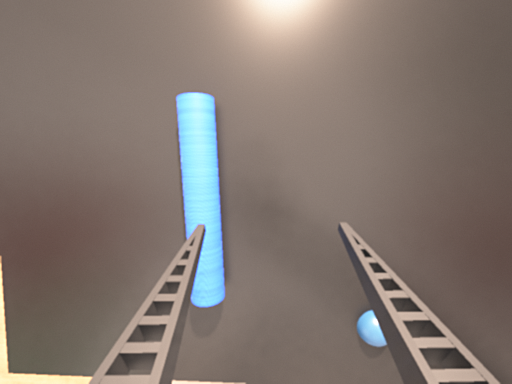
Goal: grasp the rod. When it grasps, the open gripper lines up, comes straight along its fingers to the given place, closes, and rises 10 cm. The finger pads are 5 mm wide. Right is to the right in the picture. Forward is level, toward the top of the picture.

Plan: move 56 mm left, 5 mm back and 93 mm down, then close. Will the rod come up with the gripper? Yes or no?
Yes

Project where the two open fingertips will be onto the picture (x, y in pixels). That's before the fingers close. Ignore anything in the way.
(163, 205) and (239, 205)
